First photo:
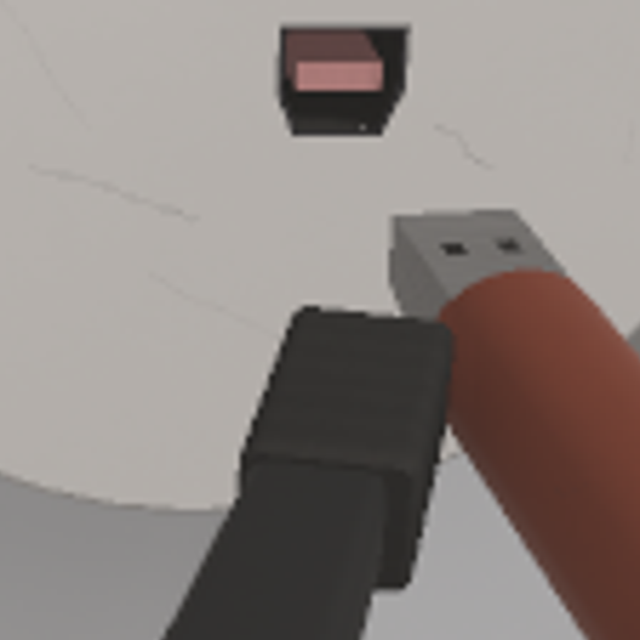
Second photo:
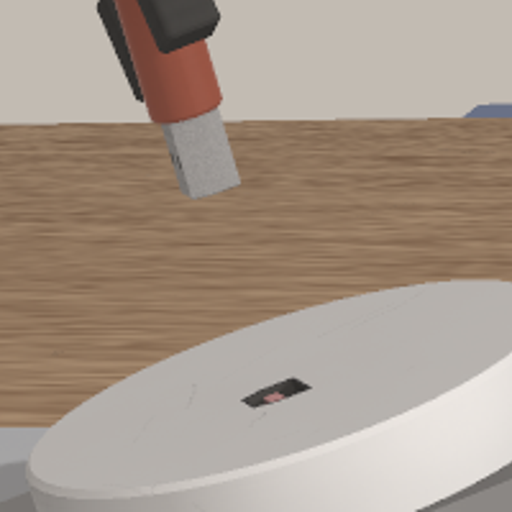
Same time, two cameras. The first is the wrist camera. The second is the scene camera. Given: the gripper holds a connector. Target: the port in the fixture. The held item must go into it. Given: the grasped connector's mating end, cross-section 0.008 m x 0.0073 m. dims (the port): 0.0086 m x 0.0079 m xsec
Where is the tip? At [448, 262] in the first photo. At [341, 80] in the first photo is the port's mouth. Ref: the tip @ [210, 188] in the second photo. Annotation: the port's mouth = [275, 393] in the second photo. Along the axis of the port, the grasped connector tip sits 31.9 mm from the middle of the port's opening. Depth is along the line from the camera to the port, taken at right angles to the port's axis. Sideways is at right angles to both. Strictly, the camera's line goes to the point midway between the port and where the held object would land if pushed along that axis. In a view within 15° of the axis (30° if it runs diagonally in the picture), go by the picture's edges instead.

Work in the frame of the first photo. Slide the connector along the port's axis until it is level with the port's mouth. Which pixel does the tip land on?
[341, 81]
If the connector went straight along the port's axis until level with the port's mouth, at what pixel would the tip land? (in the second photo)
[274, 393]
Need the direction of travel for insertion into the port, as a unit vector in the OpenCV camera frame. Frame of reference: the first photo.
[-0.37, -0.37, 0.85]
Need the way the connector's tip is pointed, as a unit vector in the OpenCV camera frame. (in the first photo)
[-0.42, -0.37, 0.83]
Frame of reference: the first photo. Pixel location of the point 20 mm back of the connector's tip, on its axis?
[554, 408]
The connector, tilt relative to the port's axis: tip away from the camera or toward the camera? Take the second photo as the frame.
Away
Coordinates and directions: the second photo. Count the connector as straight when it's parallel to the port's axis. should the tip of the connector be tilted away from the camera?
no
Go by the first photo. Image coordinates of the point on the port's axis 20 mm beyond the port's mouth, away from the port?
[404, 187]
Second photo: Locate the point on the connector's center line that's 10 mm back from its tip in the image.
[191, 124]
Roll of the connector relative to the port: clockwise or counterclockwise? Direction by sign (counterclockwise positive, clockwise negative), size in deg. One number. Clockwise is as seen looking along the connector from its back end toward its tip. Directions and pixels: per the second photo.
0
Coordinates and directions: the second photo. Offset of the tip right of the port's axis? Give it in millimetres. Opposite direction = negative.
-0.1
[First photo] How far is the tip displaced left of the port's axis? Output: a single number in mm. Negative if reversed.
0.0
